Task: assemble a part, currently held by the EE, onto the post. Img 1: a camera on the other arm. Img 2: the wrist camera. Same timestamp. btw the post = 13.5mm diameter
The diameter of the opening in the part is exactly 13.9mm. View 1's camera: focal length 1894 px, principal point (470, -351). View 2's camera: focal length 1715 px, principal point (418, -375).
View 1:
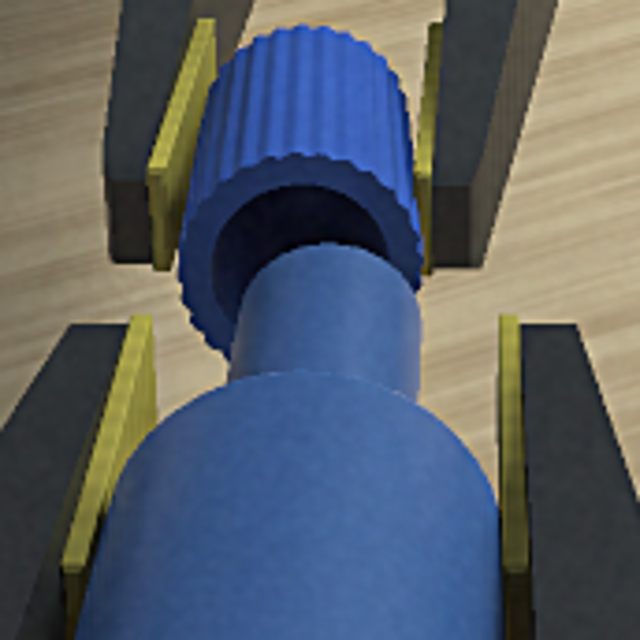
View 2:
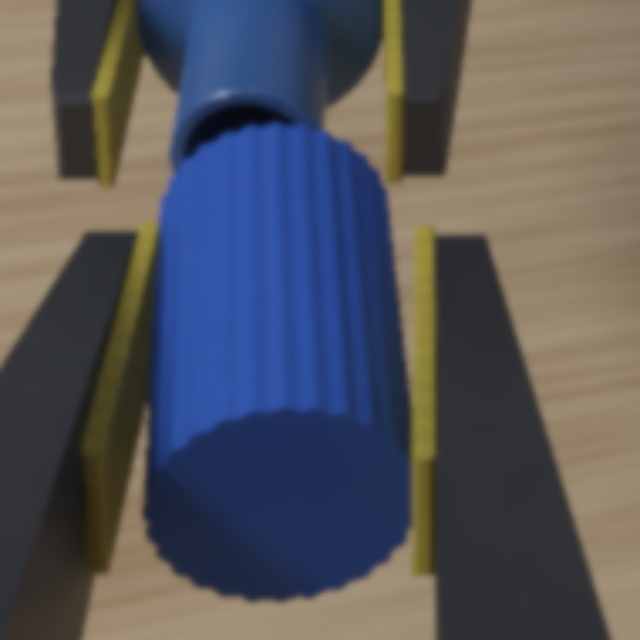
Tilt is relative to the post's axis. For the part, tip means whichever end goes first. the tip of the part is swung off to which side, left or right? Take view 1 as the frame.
right

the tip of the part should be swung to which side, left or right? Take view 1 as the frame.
left

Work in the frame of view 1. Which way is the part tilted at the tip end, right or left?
Right

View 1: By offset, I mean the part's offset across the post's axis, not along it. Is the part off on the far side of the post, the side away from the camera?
Yes

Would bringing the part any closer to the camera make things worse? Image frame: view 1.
No

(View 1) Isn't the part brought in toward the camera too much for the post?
No

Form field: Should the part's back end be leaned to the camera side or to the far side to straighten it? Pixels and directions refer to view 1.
The back end should be leaned 7° to the camera side.

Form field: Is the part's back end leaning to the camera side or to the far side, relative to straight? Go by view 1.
The back end leans 7° to the far side.

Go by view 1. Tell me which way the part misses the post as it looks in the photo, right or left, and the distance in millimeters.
Left, 2.8 millimeters

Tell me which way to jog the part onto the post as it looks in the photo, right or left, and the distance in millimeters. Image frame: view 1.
Right, 2.8 millimeters

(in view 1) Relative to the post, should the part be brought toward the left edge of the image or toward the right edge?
It should be brought toward the right edge.
